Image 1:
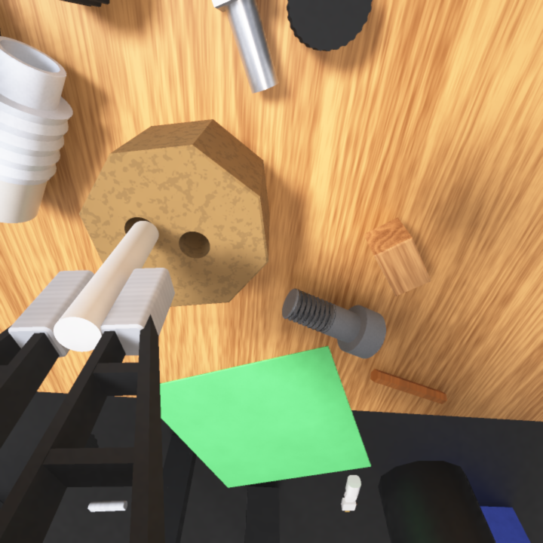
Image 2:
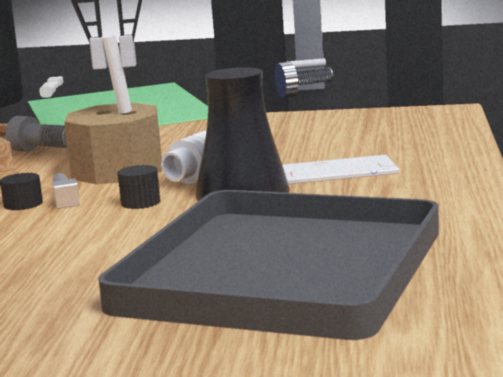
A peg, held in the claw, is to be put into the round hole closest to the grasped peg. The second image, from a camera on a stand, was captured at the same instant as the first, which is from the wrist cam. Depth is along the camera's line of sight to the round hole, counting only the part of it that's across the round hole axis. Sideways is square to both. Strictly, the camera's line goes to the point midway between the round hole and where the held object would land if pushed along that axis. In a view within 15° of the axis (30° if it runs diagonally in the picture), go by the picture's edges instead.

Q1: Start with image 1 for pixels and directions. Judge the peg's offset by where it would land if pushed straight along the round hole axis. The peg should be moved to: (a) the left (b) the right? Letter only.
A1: a
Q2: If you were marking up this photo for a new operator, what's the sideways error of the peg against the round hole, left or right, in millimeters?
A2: Right, 1.3 mm
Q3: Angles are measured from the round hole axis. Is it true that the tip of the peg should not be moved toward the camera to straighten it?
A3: No
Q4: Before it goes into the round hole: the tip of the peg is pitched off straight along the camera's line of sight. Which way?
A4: Away from the lens
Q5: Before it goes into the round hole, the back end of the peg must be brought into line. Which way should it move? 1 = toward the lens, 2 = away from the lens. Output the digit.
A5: 2
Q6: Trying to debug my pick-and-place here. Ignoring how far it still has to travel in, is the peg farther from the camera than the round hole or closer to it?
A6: Closer
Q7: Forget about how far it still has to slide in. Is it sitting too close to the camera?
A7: Yes
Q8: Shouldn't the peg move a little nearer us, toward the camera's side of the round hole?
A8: No
